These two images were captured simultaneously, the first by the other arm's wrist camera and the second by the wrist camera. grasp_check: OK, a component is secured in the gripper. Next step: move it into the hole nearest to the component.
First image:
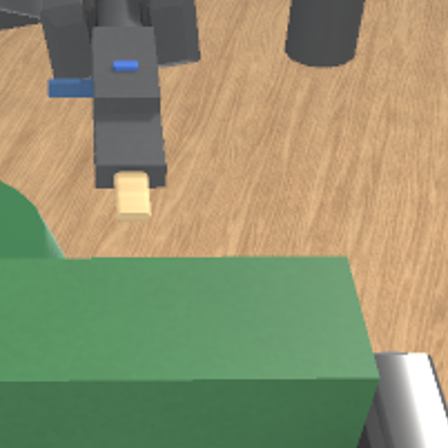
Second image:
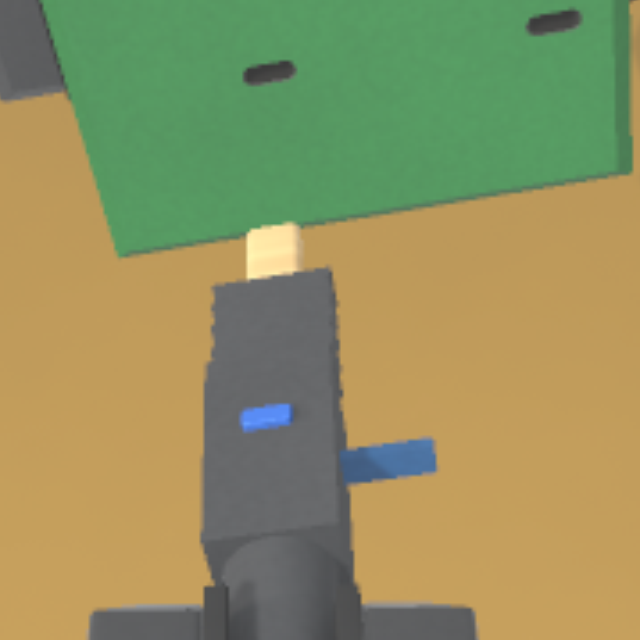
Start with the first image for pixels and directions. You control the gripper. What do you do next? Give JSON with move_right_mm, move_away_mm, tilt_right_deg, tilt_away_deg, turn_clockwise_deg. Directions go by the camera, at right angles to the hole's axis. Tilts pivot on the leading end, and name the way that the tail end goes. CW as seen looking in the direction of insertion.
{"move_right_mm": 0.1, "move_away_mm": 0.0, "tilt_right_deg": 0, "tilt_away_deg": 0, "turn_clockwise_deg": 0}
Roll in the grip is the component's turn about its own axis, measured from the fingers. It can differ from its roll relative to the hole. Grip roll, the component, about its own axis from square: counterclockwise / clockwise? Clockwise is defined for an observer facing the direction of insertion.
counterclockwise
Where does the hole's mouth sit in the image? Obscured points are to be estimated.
[144, 360]
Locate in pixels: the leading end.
[133, 217]
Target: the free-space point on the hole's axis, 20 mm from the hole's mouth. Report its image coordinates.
[135, 230]
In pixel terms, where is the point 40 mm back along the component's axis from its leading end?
[120, 31]
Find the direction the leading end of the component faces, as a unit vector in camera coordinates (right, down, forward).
[0.01, 0.78, -0.63]
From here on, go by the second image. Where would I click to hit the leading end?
[273, 233]
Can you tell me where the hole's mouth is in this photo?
[269, 73]
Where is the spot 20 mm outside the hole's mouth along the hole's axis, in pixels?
[272, 215]
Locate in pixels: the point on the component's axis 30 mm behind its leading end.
[279, 520]
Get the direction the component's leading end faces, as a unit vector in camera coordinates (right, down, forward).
[-0.01, -0.77, 0.64]
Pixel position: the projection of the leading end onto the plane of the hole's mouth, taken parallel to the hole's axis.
[270, 73]
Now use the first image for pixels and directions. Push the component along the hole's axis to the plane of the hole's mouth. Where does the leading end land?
[144, 360]
